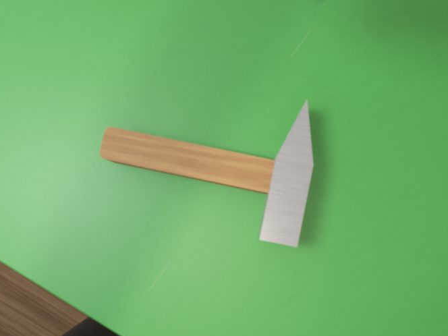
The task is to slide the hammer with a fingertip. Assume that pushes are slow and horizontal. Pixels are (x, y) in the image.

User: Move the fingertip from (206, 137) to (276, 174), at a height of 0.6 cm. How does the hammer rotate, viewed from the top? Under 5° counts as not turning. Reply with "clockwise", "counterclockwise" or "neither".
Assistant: counterclockwise
